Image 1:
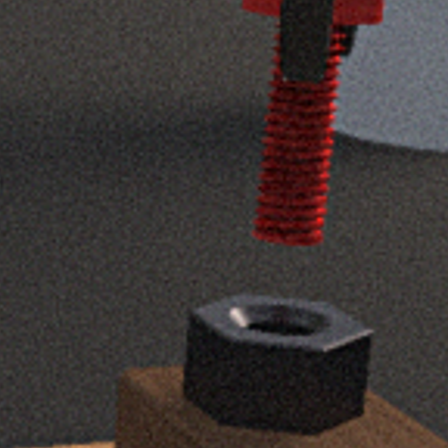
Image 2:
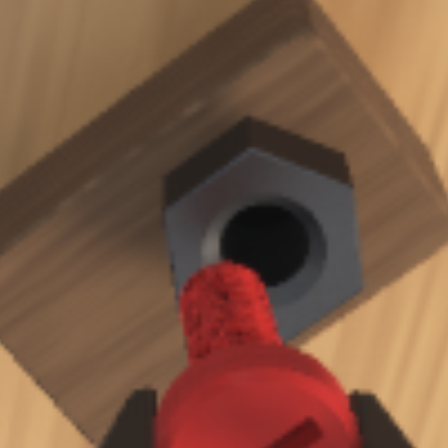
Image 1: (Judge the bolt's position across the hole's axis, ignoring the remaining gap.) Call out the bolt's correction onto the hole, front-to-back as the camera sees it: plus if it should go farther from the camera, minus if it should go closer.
+5.2 mm
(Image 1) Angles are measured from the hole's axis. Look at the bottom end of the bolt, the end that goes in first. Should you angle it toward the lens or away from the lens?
away
